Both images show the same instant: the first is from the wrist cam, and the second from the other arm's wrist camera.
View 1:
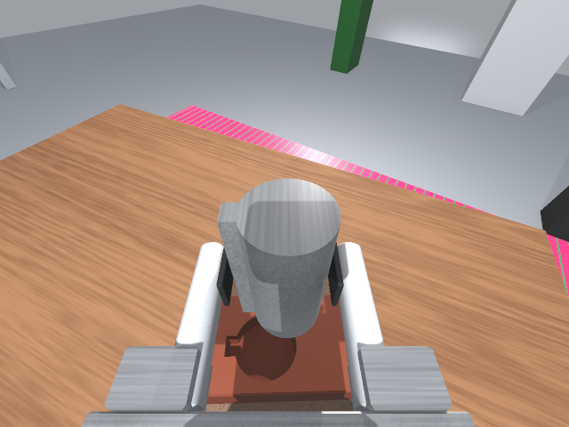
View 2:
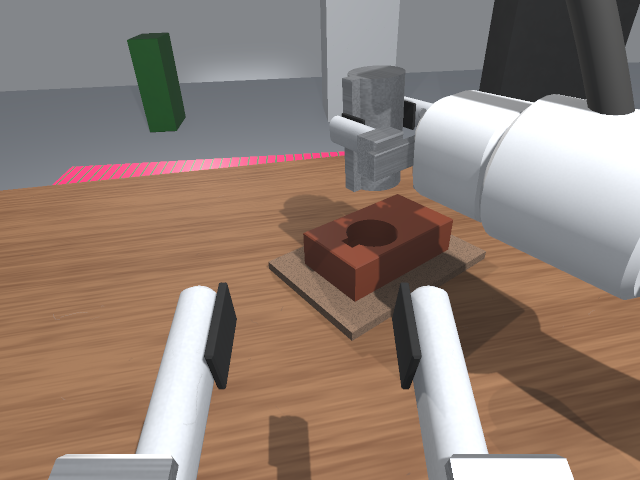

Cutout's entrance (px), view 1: [265, 345]
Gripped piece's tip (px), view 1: [286, 303]
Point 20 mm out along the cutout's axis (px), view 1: [265, 333]
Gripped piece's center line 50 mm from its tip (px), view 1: [287, 249]
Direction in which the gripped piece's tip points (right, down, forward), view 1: [0.00, 0.68, 0.73]
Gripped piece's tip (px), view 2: [375, 179]
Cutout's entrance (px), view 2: [372, 232]
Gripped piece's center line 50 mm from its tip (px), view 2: [375, 107]
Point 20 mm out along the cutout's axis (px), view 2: [373, 207]
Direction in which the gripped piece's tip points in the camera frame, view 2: [0.07, 0.83, 0.56]
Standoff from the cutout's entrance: 34 mm
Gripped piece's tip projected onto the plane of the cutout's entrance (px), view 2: [373, 221]
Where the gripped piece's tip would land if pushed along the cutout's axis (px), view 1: [283, 326]
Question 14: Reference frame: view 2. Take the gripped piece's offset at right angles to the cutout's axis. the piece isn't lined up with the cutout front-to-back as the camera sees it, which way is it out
back, away from the camera
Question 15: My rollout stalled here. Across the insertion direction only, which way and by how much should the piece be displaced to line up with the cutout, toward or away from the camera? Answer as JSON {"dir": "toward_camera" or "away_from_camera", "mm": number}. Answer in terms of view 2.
{"dir": "toward_camera", "mm": 15}
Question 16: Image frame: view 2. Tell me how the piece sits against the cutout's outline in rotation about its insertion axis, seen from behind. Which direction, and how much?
Clockwise, 2 degrees
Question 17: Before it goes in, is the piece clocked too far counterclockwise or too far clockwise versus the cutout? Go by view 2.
clockwise
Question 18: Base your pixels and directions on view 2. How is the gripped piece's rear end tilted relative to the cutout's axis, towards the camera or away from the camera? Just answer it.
Towards
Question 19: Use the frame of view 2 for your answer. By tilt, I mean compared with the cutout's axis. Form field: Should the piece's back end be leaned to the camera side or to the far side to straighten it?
The back end should be leaned 2° to the far side.
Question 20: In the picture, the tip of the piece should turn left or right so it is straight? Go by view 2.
left
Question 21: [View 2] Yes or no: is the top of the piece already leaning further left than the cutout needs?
yes
